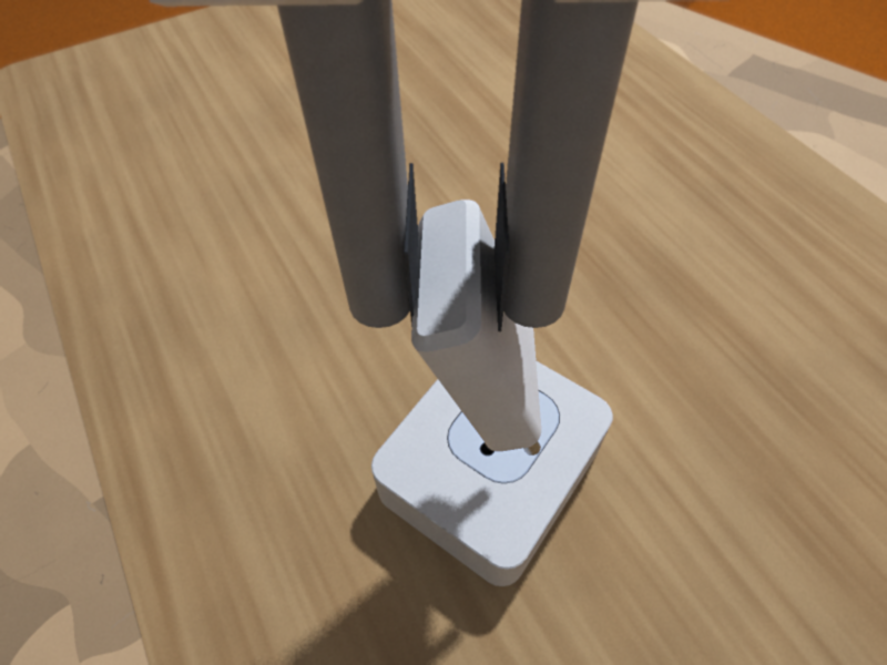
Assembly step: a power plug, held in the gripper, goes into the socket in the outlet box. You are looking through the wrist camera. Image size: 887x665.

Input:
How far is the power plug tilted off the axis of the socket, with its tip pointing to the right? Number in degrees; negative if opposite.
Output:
+21
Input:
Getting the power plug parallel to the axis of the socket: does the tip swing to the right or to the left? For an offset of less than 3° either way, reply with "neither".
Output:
Left
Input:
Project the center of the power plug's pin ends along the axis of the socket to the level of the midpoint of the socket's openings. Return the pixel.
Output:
(520, 461)
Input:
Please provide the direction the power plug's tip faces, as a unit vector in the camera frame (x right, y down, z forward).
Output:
[0.37, 0.56, 0.74]
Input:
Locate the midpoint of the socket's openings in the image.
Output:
(504, 426)
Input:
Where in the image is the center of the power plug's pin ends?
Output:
(530, 416)
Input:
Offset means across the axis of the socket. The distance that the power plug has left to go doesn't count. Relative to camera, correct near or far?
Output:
Far
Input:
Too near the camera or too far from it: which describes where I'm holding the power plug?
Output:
Too near the camera.
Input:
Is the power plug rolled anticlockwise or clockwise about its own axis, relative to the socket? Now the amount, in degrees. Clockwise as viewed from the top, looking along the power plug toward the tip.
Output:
35° anticlockwise
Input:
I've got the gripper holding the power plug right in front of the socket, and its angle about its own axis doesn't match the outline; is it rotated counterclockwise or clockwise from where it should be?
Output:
It's rotated 35° counterclockwise from where it should be.
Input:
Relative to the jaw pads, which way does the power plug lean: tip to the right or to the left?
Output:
Right
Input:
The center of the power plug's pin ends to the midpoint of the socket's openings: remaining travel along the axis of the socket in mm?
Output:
31 mm
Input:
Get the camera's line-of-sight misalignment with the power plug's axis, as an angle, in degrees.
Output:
31
